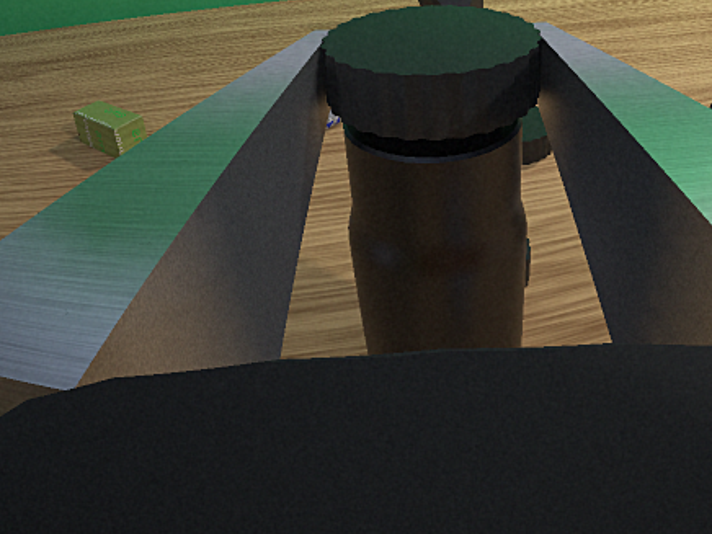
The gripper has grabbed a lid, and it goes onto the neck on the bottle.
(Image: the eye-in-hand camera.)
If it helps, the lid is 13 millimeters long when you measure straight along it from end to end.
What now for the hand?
It's lined up and straight, so push it straight on.
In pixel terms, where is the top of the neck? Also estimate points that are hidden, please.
[432, 114]
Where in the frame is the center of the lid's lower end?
[433, 90]
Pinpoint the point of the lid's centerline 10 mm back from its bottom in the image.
[431, 46]
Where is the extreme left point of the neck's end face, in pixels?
[346, 117]
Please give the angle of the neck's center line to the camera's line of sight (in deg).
64°
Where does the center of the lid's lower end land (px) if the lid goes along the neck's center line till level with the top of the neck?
[434, 114]
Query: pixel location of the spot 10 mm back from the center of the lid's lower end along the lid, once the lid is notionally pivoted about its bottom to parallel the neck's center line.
[431, 46]
